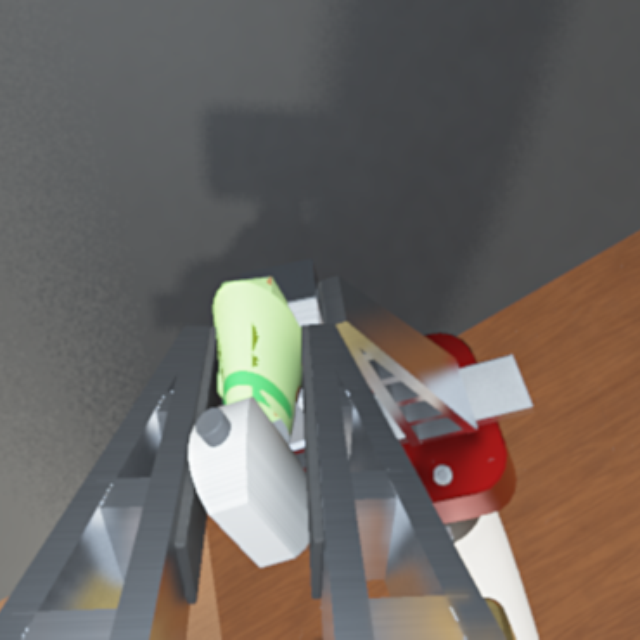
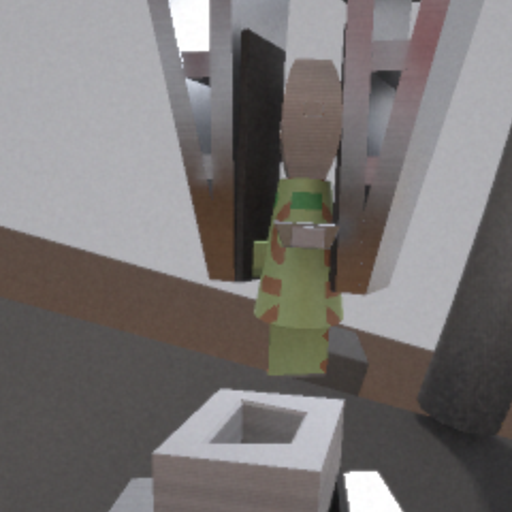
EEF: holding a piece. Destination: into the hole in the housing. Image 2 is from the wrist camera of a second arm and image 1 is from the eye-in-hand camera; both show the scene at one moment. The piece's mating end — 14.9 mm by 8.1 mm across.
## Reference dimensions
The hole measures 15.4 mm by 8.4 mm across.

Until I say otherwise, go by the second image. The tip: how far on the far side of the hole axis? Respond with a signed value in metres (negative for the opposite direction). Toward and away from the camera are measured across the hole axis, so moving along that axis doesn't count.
0.0209

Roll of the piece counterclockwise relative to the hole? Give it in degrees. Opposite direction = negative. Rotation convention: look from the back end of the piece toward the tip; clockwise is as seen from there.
12

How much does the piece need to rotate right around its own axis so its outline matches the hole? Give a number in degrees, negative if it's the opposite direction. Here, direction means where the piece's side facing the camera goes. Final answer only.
-12

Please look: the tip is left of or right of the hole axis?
right

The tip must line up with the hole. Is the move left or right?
left
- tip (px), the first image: (263, 304)
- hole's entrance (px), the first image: (289, 380)
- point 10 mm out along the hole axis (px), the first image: (290, 422)
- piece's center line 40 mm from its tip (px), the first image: (254, 534)
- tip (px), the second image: (295, 367)
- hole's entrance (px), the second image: (261, 422)
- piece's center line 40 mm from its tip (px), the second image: (310, 71)
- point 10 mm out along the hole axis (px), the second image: (264, 337)
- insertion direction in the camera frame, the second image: [-0.04, 0.97, 0.24]
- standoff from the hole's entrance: 0.0015 m
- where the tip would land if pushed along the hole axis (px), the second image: (295, 377)
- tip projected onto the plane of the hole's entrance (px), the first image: (263, 298)
